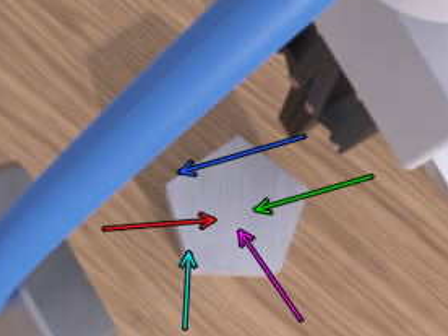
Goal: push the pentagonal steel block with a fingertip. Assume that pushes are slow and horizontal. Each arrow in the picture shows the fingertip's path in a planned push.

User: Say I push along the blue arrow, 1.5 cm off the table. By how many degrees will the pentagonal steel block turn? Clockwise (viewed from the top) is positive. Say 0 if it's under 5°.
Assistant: -42
